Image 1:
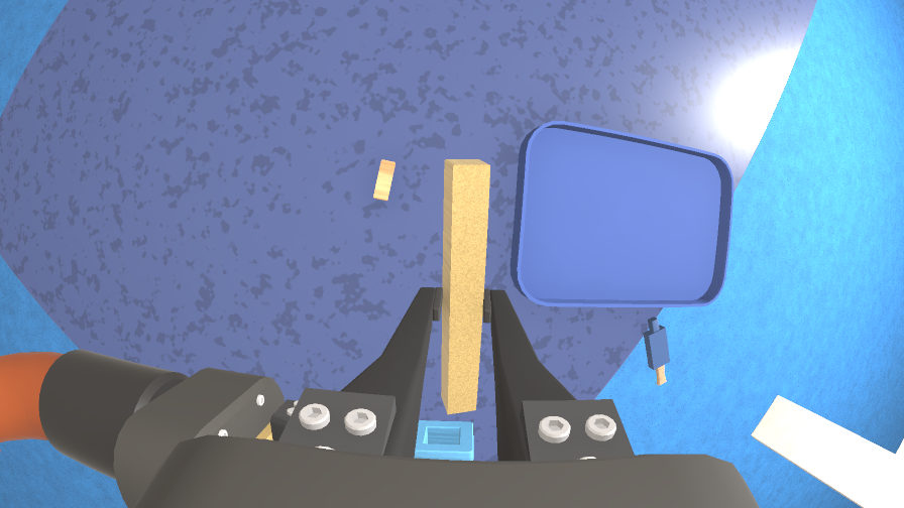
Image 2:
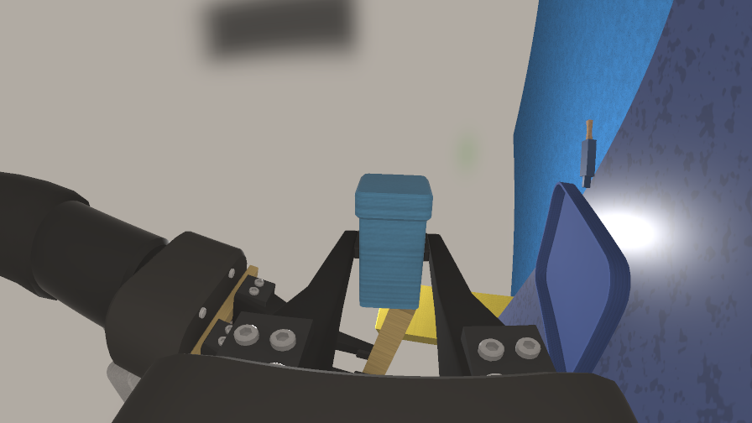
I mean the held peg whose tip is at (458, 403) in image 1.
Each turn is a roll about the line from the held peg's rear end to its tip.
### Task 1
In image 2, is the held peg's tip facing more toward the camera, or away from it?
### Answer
toward
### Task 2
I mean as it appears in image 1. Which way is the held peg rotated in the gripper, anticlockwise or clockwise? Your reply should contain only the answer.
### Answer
anticlockwise
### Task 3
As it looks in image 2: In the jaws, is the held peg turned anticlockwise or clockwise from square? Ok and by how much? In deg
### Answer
clockwise, 16.0°
